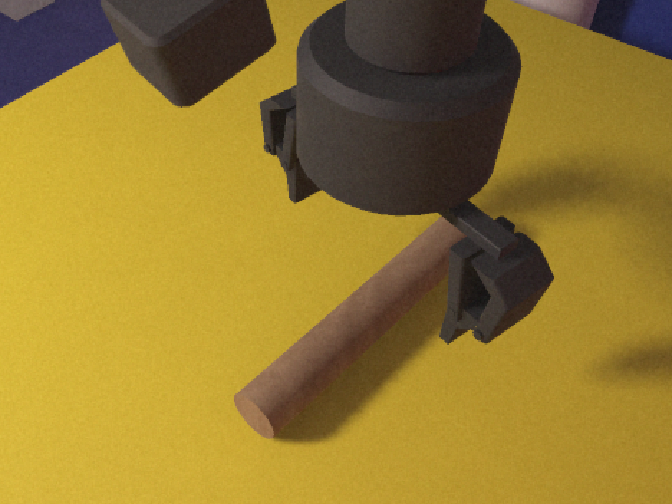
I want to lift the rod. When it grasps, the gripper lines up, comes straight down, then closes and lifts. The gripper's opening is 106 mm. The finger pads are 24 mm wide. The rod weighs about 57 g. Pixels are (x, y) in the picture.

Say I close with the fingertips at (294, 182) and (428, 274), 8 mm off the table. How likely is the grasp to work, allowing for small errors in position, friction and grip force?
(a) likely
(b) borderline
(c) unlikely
c
